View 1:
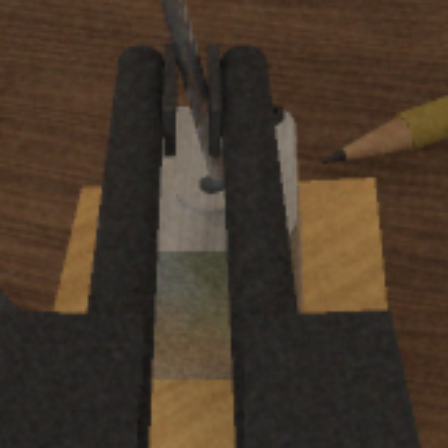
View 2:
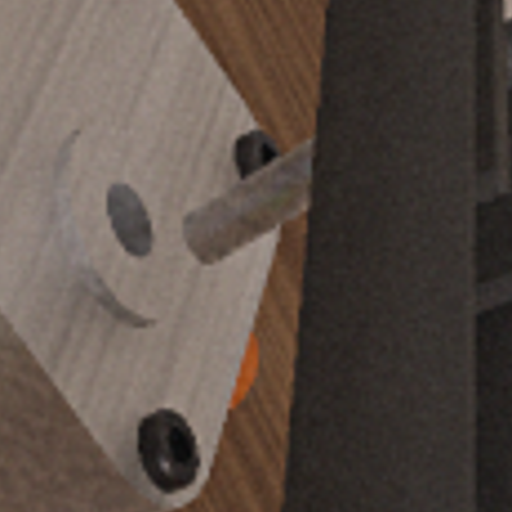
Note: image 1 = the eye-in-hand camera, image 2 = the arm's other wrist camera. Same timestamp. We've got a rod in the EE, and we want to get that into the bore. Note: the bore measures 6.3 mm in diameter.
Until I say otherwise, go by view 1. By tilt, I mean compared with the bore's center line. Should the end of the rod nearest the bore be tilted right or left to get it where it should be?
left

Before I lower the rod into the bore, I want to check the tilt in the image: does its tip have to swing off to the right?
No

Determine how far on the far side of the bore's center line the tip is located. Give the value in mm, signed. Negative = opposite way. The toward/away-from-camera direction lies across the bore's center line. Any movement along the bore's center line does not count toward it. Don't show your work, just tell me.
-4

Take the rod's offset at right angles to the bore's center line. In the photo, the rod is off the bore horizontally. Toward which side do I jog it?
The left side
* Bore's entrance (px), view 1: (213, 183)
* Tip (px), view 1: (219, 172)
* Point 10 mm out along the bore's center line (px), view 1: (208, 149)
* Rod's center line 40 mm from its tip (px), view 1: (176, 15)
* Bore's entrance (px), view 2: (129, 219)
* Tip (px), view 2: (201, 238)
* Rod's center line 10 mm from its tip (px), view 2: (298, 180)
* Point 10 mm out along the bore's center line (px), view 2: (231, 173)
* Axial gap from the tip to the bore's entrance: 7 mm
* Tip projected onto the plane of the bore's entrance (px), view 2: (133, 269)
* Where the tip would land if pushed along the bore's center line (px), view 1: (222, 195)

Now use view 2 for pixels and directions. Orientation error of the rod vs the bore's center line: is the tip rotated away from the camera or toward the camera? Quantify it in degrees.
Away, 3.1°
